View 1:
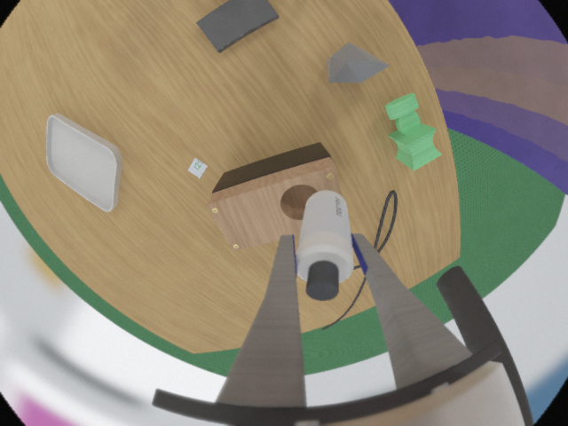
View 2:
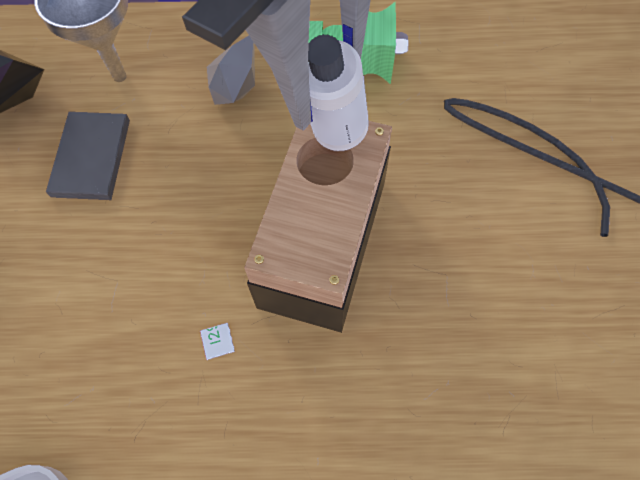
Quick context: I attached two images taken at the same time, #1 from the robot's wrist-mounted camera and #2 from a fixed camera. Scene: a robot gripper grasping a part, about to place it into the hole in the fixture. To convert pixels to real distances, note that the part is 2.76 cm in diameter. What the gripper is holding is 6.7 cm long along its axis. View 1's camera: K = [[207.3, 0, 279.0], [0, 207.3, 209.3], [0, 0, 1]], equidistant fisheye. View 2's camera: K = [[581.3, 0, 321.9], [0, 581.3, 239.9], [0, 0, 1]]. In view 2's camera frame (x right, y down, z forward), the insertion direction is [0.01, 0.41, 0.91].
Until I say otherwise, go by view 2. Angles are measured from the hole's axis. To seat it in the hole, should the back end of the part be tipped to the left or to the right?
right
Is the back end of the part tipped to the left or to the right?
left
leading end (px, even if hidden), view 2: x=340, y=126
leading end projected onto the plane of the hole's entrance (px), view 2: x=340, y=136
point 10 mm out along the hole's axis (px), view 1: x=302, y=210
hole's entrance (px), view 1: x=301, y=203
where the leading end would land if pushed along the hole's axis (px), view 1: x=324, y=201
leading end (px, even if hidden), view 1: x=326, y=207
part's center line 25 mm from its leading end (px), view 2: x=335, y=102
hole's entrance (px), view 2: x=325, y=160
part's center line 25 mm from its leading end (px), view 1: x=325, y=230
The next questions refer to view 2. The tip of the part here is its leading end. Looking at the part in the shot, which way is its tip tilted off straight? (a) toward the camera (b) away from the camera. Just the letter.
b
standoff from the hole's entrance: 8.6 mm
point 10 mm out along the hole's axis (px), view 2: x=324, y=149
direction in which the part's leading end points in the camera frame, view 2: [0.13, 0.25, 0.96]
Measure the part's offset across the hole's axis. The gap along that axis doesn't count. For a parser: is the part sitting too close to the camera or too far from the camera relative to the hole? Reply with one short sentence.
It is too far from the camera.
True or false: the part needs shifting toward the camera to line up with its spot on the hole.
True
